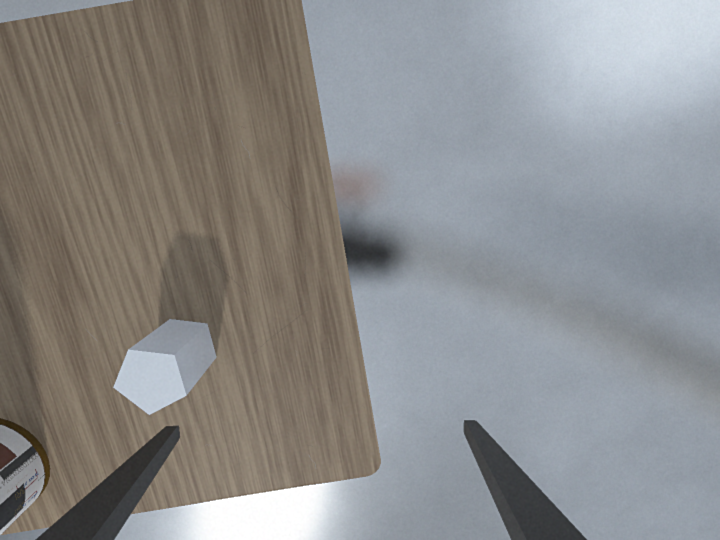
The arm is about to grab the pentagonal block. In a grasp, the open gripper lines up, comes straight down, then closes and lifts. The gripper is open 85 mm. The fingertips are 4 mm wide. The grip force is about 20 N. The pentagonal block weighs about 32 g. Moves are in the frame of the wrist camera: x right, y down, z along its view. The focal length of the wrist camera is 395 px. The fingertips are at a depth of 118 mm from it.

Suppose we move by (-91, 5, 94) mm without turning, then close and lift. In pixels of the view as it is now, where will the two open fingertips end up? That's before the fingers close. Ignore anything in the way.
(90, 367) and (250, 365)

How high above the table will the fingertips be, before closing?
23 mm

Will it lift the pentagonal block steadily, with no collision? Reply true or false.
true

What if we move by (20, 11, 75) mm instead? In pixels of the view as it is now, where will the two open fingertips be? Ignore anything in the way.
(291, 391) and (464, 388)

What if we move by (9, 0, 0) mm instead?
(208, 430) and (492, 425)

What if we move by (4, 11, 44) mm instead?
(237, 413) and (444, 410)

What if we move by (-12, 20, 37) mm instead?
(193, 442) and (409, 438)
